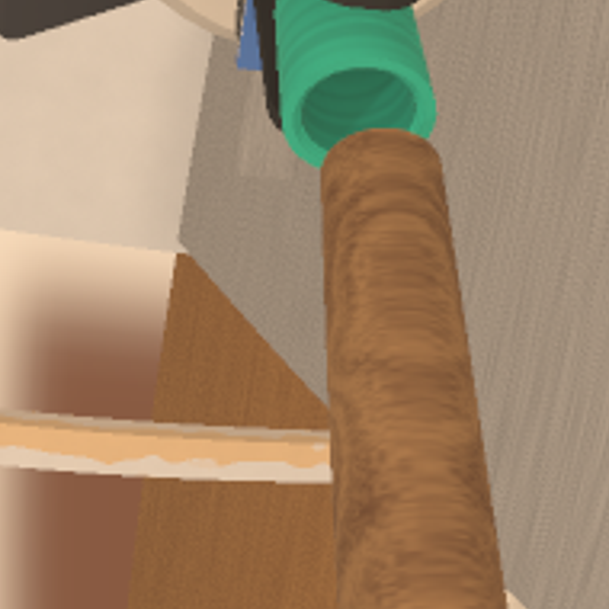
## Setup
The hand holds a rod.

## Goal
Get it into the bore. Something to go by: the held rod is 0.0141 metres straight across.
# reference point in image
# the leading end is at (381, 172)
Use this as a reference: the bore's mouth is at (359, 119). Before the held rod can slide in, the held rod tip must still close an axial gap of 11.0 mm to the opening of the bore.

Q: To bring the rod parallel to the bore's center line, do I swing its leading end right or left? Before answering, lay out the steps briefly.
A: Leading end at (381, 172)
50 mm back along its center line: (419, 576)
If it were straight, that would be at (453, 573)
The difference has a component of 34.1 px left
At about 11.75 px/mm, that's 34.1 / 11.75 = 2.9 mm
Its rear end leans asin(2.9 / 50) = 3° that way, so its leading end points right
=> left
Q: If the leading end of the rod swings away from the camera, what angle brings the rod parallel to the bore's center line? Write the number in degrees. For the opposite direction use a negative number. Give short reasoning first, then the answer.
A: If it were straight, the rod would be seen about 45° from end-on
It's seen about 45° from end-on
Its rear end leans 45 - 45 = 0°
=> 0
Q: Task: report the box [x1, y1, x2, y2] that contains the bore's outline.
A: [301, 73, 417, 161]
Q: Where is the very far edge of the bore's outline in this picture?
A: (366, 160)
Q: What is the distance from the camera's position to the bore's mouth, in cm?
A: 13.1 cm
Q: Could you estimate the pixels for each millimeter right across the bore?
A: 8.0
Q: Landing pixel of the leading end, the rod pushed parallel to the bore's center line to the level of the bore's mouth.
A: (370, 110)
